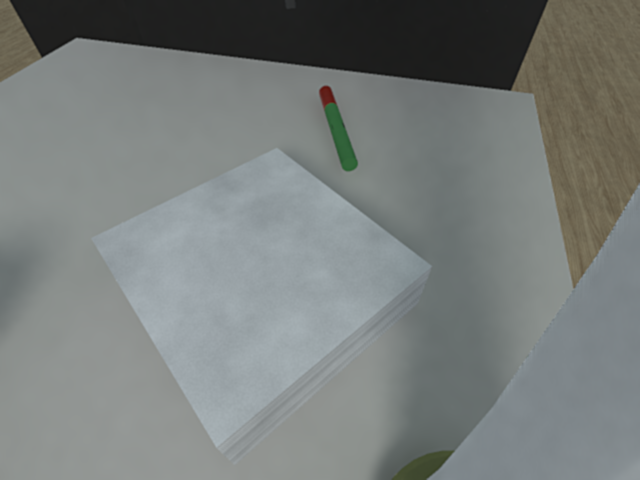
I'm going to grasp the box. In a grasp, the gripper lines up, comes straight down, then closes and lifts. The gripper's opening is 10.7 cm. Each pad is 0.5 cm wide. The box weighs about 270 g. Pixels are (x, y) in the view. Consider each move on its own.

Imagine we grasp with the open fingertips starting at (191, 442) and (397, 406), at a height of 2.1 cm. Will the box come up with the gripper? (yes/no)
no

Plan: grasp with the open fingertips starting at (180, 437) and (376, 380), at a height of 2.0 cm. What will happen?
It slips out as the fingers close.

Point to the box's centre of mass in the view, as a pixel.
(260, 272)
